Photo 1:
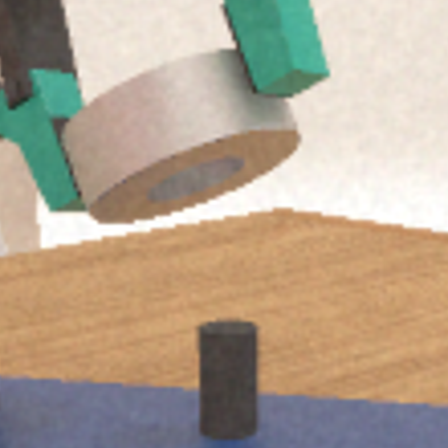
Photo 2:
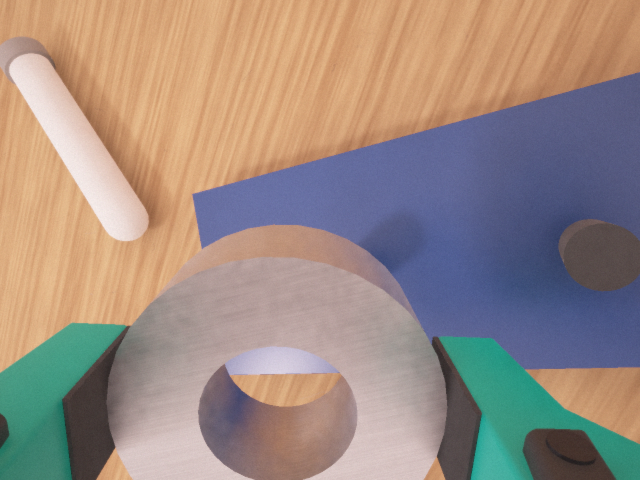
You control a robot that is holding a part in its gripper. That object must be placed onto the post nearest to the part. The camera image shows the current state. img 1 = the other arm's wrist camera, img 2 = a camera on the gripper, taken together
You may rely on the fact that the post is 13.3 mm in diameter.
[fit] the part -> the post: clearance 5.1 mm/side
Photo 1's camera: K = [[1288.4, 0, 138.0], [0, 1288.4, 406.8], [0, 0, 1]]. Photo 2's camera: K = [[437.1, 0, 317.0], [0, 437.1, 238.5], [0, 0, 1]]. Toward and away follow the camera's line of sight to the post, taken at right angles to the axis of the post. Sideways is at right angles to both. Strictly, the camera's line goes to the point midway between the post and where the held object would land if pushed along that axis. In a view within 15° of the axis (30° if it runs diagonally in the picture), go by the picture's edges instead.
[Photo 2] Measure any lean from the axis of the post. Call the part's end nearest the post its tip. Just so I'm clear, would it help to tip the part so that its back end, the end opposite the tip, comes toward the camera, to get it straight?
No
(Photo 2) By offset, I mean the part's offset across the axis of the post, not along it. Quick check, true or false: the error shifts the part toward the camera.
True
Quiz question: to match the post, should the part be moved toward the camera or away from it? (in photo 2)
Away from it
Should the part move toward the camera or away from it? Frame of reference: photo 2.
away
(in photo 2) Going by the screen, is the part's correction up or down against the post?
The correction is up on the screen.
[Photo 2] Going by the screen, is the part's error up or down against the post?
The error is down on the screen.
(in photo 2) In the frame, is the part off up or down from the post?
down
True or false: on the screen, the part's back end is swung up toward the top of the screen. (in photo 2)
False
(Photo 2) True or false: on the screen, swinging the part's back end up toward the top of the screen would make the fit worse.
False
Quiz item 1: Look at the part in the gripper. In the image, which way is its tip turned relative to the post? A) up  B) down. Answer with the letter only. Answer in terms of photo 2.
A
